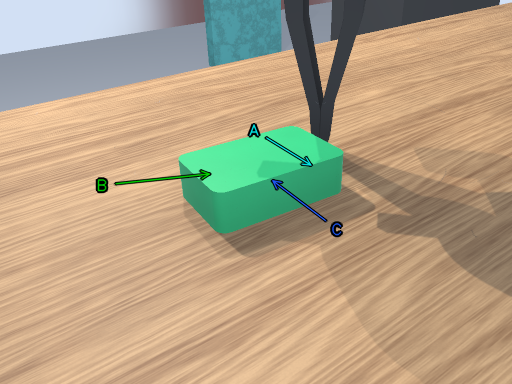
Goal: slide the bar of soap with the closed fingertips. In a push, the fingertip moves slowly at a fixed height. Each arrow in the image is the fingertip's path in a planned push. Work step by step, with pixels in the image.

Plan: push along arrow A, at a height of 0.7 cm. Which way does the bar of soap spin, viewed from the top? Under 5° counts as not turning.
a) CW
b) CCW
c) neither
Center of mass: (261, 173)
Path: (266, 137) to (310, 164)
Looking along the push, its line passes 3.3 cm left of the center of mass.
Pushing on the left turns it clockwise.
Answer: a
